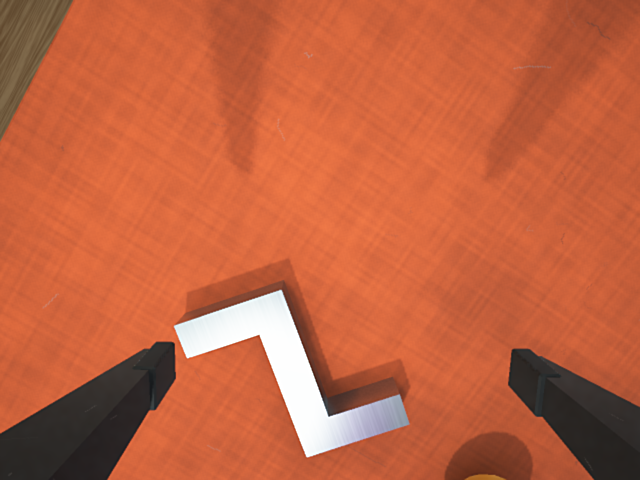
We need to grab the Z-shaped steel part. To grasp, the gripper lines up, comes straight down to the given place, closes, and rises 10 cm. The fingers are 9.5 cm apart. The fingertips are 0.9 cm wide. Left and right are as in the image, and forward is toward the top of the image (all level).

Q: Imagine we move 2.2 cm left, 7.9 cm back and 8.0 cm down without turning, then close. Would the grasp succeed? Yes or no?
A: No

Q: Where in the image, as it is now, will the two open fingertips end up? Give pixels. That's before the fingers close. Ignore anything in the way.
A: (190, 442) and (383, 445)

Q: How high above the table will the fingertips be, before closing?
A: 0.5 cm

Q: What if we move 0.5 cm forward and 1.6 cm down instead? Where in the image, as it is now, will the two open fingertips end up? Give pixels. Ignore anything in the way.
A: (190, 325) and (488, 331)

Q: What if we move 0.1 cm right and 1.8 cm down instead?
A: (196, 336) and (488, 342)

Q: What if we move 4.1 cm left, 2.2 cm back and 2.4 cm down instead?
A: (81, 390) and (357, 395)

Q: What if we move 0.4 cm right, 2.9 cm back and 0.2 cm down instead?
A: (197, 450) and (513, 455)

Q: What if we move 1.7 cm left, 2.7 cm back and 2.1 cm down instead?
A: (149, 407) and (427, 412)

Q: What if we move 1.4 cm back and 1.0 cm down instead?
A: (188, 388) and (492, 393)
